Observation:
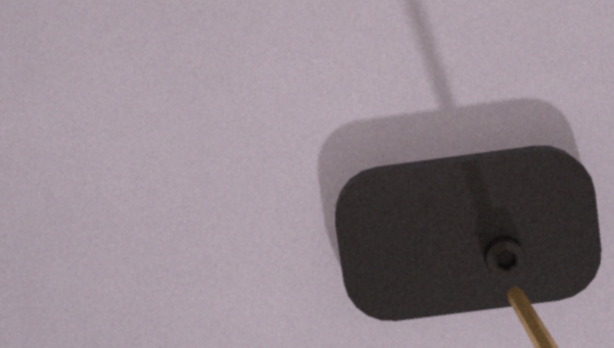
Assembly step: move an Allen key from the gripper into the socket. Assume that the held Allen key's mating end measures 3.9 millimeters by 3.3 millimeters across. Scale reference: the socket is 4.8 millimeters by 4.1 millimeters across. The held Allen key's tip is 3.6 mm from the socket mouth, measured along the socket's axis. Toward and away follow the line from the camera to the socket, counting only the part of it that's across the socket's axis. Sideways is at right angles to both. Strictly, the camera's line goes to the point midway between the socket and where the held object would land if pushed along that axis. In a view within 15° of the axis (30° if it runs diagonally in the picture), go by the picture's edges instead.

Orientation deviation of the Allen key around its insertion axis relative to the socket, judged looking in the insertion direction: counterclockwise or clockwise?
clockwise
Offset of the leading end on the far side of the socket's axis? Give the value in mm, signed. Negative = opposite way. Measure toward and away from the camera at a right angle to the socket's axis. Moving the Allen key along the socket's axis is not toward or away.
+6.6
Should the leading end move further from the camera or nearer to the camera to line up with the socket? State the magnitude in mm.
Nearer, 6.6 mm
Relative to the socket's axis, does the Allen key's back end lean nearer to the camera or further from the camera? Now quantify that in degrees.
Nearer, 6 deg
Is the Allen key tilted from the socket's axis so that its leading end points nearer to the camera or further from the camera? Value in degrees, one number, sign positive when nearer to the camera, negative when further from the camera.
-6
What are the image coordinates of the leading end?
[514, 294]
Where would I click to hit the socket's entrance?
[507, 261]
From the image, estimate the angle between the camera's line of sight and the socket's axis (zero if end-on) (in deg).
20 deg
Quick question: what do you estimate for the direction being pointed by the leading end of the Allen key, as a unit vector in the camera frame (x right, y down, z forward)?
[0.06, -0.03, 1.00]
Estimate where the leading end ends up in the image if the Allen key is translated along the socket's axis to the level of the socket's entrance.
[512, 288]
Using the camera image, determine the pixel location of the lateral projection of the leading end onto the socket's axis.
[509, 266]
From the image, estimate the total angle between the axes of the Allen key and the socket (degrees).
7 deg
